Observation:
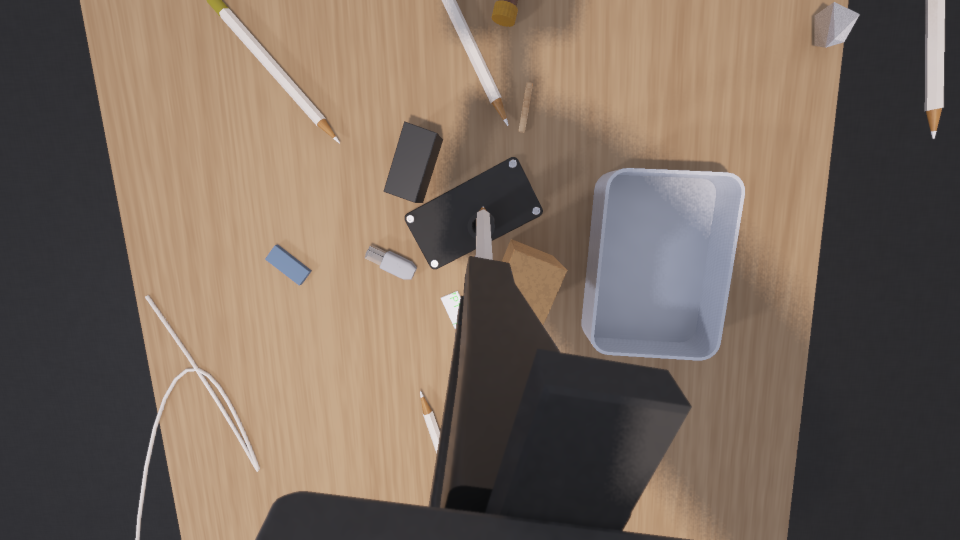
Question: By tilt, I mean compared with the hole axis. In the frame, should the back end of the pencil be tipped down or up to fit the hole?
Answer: up
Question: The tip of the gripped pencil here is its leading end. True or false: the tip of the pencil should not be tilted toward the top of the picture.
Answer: True
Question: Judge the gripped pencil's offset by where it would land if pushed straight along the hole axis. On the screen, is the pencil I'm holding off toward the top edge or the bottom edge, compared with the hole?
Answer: top
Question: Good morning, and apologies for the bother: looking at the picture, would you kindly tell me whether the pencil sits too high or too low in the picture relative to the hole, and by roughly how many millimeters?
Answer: Too high, by 14.1 mm
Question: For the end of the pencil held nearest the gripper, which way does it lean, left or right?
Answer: right
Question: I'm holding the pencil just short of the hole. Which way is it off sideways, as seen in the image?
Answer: Right.
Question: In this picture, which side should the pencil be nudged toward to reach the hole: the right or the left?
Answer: It should be nudged toward the left.
